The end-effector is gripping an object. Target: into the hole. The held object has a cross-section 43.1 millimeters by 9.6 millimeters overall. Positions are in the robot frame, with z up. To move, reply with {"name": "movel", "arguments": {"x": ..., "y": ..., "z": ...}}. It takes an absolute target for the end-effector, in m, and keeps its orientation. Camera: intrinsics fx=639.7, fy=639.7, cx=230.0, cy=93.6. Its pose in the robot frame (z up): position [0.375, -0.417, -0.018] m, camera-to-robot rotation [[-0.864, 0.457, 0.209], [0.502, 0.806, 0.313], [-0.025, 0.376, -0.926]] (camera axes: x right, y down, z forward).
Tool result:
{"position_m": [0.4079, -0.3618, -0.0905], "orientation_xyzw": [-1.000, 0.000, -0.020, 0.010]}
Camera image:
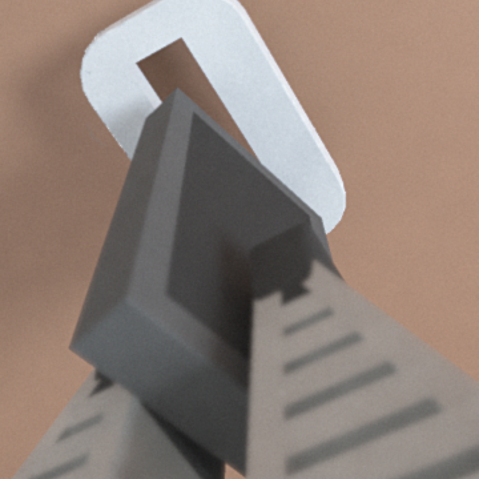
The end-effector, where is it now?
[0.4079, -0.3618, -0.0905]
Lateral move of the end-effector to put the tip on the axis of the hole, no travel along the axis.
{"name": "movel", "arguments": {"x": 0.4111, "y": -0.3674, "z": -0.0905}}
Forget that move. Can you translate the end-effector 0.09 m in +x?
{"name": "movel", "arguments": {"x": 0.4979, "y": -0.3618, "z": -0.0905}}
